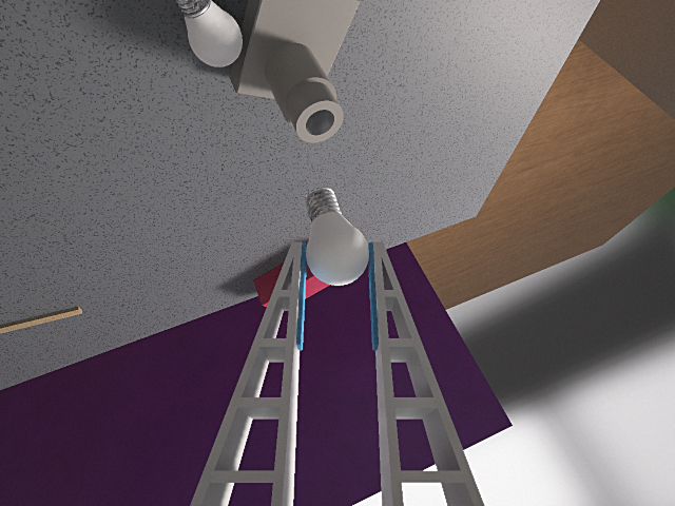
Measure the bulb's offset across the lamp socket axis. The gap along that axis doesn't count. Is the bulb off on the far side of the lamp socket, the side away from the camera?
No
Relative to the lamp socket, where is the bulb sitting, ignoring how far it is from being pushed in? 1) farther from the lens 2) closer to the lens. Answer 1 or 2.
2
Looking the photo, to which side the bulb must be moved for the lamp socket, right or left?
Right
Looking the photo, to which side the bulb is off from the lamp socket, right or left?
Left
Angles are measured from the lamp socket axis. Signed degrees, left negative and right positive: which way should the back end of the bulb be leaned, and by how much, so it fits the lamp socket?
+7°
